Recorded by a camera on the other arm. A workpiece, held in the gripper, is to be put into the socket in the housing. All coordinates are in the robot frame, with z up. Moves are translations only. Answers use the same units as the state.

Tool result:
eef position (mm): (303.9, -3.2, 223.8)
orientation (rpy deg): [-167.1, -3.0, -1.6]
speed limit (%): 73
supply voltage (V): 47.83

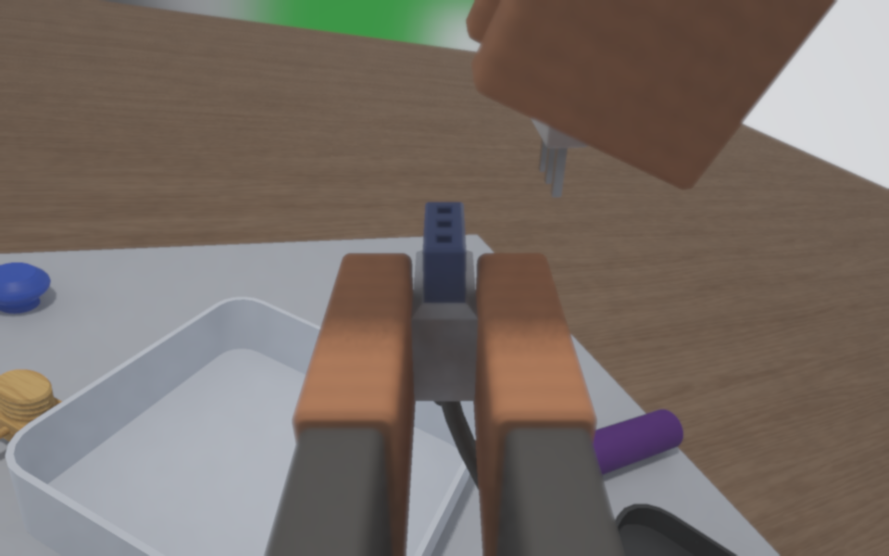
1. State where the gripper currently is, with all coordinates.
(303.9, -3.2, 223.8)
